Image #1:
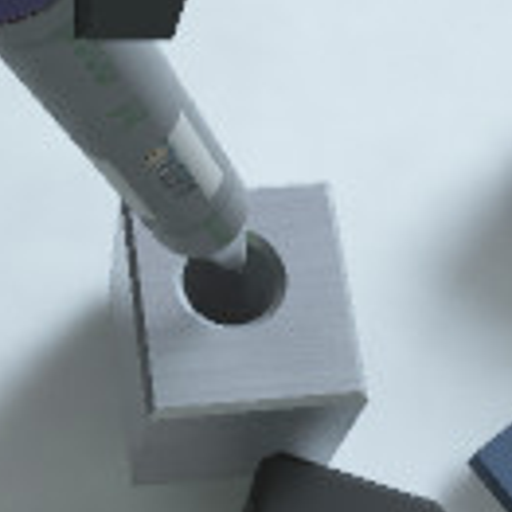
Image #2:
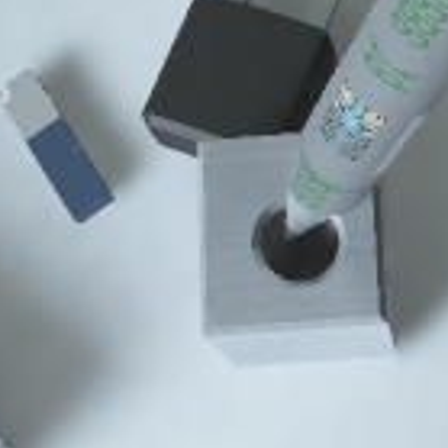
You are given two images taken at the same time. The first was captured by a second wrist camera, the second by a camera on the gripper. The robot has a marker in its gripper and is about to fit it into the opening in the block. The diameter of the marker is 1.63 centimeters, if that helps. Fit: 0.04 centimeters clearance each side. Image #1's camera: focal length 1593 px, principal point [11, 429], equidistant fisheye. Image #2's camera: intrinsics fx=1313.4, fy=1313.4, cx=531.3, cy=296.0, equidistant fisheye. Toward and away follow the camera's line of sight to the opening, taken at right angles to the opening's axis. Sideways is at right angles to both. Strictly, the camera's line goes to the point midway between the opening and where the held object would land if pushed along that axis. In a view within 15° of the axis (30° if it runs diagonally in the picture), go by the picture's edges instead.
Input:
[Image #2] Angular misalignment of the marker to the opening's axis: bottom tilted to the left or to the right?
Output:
Left
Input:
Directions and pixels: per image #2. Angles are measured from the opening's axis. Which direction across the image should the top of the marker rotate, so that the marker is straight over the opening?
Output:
Left
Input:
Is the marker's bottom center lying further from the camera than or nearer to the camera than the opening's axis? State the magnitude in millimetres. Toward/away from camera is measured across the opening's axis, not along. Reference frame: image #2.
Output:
0.8 mm further
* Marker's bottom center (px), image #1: [242, 269]
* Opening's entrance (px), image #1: [230, 278]
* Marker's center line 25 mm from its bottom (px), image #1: [211, 226]
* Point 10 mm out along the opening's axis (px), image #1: [237, 255]
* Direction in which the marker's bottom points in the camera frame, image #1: [0.33, 0.18, 0.92]
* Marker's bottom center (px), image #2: [288, 236]
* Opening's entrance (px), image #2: [298, 240]
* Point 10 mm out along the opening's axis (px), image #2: [292, 229]
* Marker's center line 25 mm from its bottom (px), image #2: [315, 193]
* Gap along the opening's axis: 4.0 mm
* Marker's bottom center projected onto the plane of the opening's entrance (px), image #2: [291, 240]
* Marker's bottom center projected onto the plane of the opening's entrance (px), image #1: [239, 278]
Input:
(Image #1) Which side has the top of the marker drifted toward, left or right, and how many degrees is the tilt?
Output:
Left, 16°
